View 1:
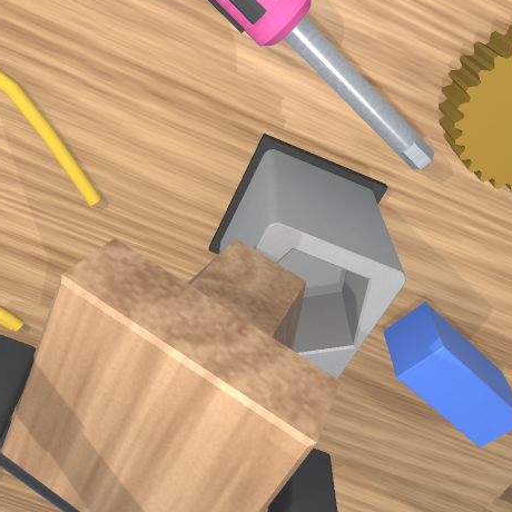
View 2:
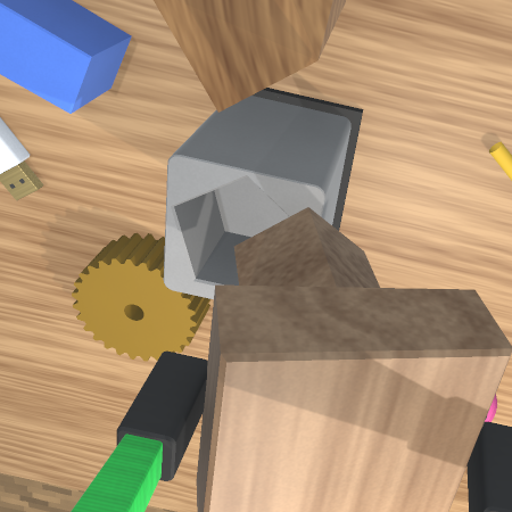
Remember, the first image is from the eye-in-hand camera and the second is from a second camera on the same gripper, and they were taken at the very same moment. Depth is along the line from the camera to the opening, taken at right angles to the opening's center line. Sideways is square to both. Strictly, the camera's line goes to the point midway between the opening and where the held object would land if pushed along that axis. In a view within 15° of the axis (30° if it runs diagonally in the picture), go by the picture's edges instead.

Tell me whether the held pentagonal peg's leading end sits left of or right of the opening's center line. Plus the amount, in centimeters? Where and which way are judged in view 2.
1.84 cm right
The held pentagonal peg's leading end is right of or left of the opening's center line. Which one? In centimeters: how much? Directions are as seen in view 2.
1.84 cm right
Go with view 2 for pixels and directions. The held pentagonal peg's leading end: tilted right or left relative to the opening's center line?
left
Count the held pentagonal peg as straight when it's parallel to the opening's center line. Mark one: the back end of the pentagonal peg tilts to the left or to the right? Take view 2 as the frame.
right
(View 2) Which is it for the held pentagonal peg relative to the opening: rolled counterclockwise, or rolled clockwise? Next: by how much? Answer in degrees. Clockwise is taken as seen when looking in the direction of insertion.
0°
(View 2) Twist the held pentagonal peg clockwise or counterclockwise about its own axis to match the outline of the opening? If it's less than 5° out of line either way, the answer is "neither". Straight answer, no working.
neither
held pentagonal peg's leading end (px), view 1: (247,300)
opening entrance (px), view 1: (304,308)
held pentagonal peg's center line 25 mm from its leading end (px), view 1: (215,342)
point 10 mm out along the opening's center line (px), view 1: (307,328)
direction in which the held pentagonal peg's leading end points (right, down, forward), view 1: [0.41, -0.36, 0.84]
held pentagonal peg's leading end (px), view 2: (298,266)
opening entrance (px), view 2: (239,241)
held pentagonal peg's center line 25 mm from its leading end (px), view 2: (313,321)
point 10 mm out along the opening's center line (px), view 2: (229,259)
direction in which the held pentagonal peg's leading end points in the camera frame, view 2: [-0.26, -0.52, 0.81]
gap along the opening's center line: 0.67 cm
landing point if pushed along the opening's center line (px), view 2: (302,254)
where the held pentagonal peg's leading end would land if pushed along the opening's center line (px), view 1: (247,287)
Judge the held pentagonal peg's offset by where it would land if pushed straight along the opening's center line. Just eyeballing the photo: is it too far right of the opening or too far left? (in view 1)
It's too far left.
